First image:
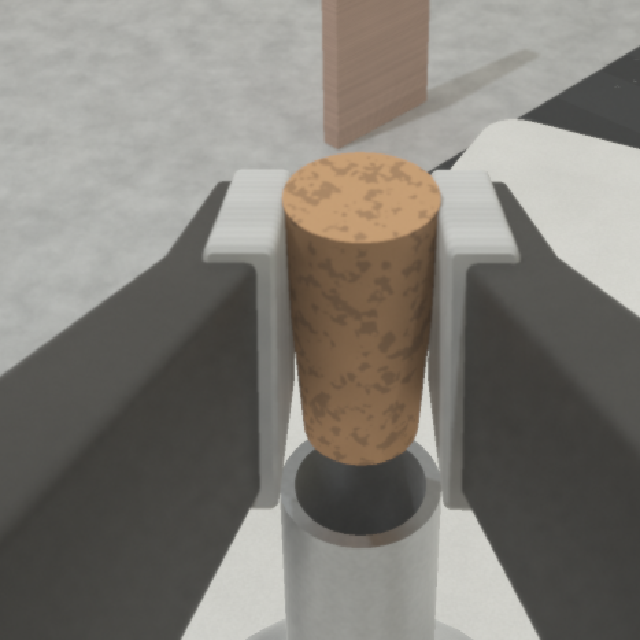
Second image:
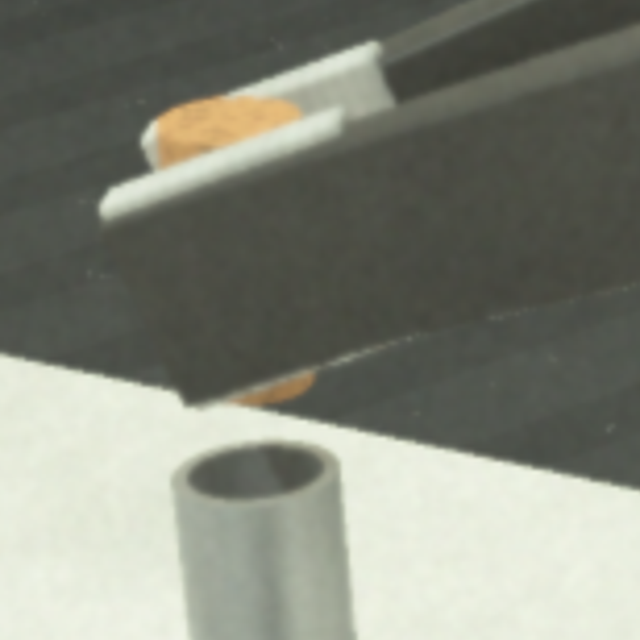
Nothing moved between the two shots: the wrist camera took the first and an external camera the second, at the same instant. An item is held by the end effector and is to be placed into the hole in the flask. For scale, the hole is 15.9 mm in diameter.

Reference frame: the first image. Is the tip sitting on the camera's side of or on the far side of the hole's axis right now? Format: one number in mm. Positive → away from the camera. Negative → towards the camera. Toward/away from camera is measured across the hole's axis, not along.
-1.0

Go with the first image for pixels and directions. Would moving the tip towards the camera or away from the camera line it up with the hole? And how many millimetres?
1.0 mm away

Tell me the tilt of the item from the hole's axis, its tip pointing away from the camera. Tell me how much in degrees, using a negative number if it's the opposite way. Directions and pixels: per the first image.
0

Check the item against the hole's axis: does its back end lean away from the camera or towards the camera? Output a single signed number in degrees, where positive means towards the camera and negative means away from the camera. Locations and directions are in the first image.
0
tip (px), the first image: (361, 421)
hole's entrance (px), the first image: (360, 482)
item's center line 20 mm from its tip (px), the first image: (361, 284)
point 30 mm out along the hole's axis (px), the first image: (360, 286)
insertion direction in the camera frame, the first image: [0.00, 0.86, 0.51]
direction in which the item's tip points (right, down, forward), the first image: [0.00, 0.86, 0.51]
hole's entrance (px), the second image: (255, 472)
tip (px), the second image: (255, 383)
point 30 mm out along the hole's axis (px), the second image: (230, 227)
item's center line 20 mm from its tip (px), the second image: (238, 218)
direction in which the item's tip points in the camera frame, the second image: [0.05, 0.92, 0.39]
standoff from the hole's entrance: 11.0 mm
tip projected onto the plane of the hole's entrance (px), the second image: (264, 472)
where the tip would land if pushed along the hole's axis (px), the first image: (361, 489)

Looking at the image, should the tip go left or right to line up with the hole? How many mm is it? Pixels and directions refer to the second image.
1.0 mm left

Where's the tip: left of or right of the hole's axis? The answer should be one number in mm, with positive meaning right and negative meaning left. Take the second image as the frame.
1.0
